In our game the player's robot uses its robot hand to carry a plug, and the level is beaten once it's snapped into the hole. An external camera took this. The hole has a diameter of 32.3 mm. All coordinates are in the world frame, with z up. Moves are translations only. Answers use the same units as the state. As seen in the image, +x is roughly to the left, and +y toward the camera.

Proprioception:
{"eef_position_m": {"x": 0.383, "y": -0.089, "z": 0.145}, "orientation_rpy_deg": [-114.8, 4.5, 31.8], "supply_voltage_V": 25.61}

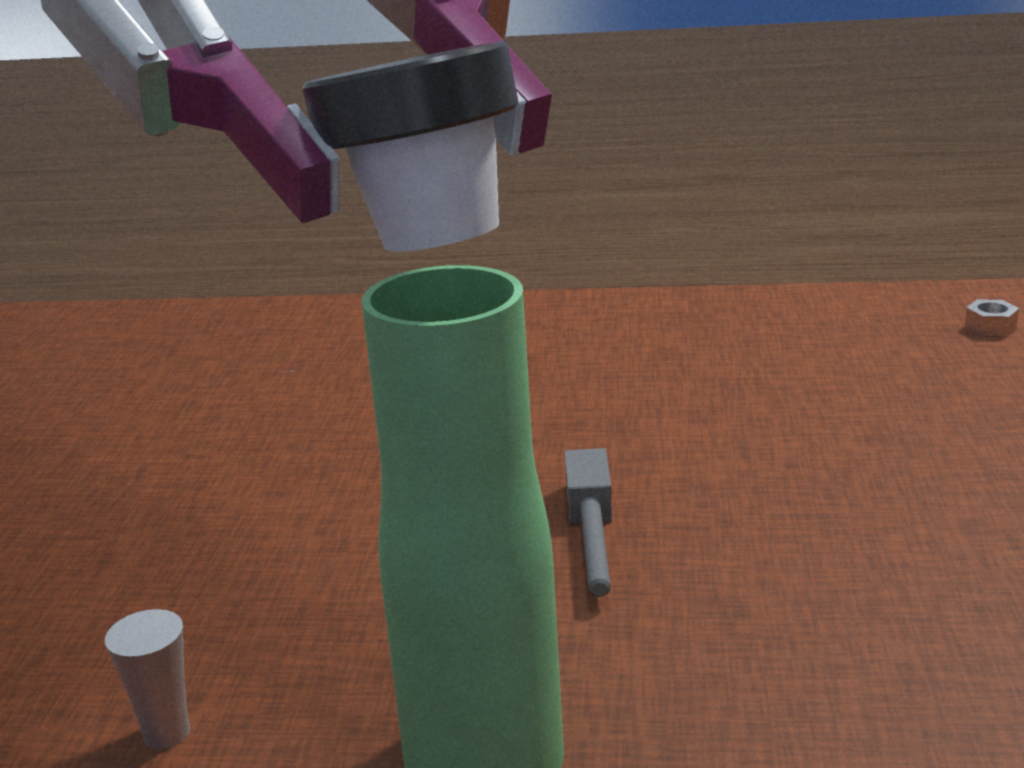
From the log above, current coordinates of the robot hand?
{"x": 0.383, "y": -0.089, "z": 0.145}

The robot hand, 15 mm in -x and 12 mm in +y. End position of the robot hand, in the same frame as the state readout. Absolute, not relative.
{"x": 0.368, "y": -0.077, "z": 0.145}
